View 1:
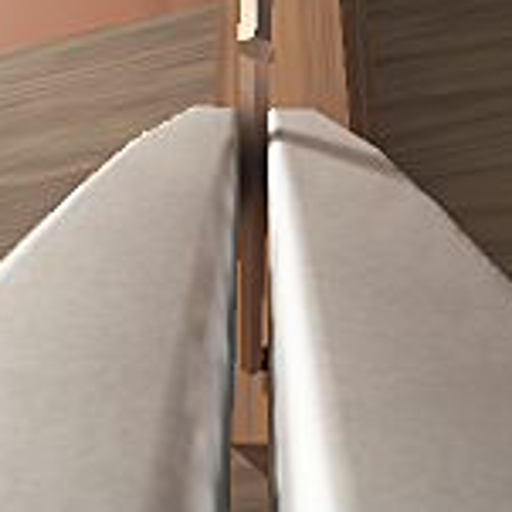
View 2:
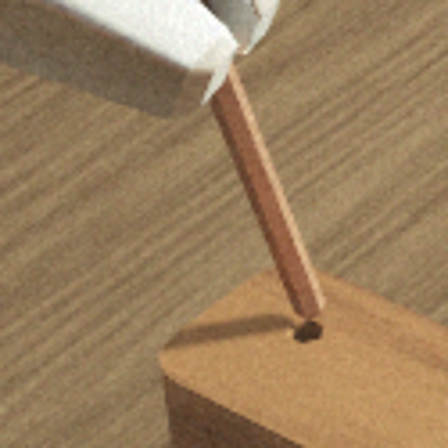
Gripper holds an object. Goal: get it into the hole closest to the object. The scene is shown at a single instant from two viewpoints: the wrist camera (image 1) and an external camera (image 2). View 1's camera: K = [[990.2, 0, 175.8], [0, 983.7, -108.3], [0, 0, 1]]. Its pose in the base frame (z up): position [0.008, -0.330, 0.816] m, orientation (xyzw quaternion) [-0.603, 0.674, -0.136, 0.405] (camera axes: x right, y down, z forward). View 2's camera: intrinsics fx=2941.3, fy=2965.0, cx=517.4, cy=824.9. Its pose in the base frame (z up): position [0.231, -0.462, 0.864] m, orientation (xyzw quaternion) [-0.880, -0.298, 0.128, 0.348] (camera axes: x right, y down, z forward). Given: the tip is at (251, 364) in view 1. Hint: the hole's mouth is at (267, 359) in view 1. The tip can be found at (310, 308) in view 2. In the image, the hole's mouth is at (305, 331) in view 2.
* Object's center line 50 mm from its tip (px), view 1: (253, 155)
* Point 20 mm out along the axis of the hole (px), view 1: (217, 301)
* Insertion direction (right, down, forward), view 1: [0.38, 0.67, 0.63]
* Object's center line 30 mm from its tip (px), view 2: (237, 124)
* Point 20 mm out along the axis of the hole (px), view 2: (291, 165)
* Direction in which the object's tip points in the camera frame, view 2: [0.17, 0.42, 0.89]
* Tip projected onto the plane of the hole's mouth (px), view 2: (311, 317)
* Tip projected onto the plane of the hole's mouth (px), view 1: (254, 367)

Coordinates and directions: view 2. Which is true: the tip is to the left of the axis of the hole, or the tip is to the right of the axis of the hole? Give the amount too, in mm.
Right, 0.7 mm

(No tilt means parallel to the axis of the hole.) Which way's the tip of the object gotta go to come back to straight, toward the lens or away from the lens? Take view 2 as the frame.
Toward

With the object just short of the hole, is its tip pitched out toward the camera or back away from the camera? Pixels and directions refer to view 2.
Back away from the camera

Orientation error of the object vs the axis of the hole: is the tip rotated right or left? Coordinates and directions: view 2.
Right

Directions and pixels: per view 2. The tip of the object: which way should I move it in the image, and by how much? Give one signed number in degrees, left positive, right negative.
10°

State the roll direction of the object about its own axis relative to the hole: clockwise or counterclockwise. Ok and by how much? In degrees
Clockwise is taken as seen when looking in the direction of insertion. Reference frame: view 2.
Can't tell exactly from this view: somewhere between 10° clockwise and 22° counterclockwise. A closer look or another angle would help.

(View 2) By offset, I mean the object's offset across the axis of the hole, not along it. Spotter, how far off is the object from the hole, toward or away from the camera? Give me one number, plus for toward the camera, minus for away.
-2.1 mm

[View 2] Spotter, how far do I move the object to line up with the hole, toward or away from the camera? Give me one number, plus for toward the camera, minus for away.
+2.1 mm

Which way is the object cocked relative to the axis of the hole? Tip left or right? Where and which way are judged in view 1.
Left

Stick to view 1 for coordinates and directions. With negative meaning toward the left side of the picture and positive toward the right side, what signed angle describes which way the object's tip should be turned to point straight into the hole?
+20°
